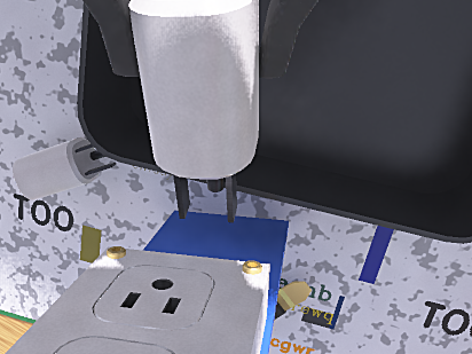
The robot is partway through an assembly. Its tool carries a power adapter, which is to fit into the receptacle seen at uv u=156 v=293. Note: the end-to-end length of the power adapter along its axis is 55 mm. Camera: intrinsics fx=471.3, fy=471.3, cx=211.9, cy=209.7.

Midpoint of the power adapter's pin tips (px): (212, 201)
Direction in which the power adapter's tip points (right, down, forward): [0.06, 0.77, 0.64]
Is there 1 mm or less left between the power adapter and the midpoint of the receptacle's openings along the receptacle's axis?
No
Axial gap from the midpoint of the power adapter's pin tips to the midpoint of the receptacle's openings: 33 mm
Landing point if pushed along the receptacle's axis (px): (210, 305)
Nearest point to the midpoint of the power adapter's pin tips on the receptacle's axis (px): (153, 193)
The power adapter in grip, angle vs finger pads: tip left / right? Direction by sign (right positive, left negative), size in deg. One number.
+5
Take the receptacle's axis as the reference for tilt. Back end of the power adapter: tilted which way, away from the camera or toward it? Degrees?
Toward the camera, 18°
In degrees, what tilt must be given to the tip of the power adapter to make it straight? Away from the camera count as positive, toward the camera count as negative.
-18°
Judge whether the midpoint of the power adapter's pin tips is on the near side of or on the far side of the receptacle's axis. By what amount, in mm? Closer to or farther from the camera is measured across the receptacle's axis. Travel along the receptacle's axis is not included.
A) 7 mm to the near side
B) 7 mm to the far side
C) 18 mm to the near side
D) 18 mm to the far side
A
